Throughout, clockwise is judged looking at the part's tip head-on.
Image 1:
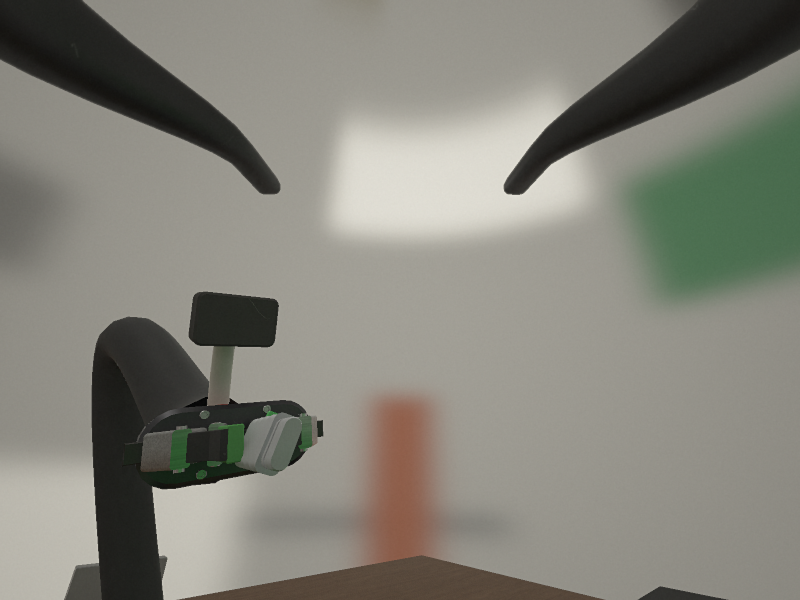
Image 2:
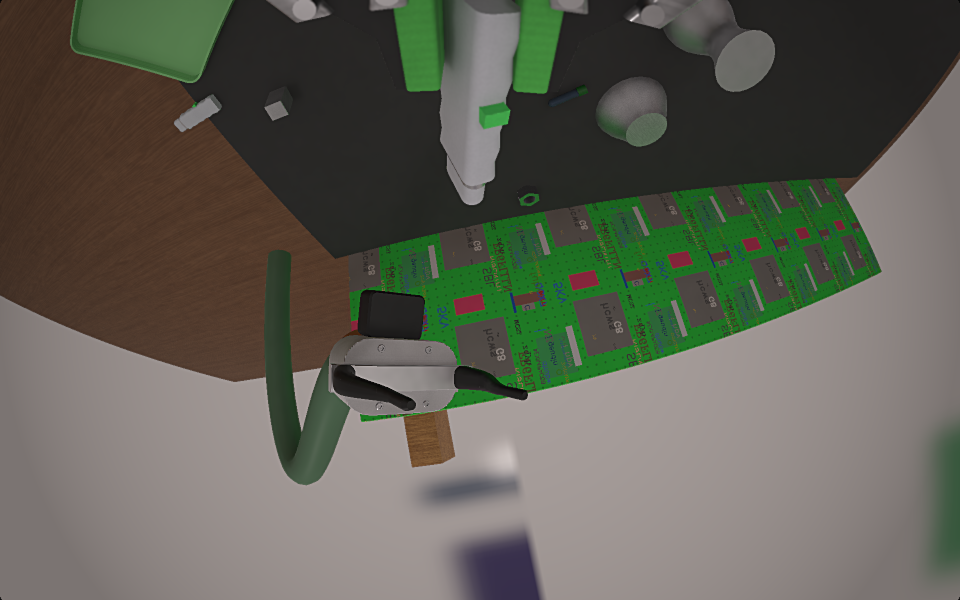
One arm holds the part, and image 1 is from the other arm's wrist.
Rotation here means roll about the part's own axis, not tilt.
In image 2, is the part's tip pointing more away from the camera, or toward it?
Away
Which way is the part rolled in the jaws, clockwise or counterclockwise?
Clockwise
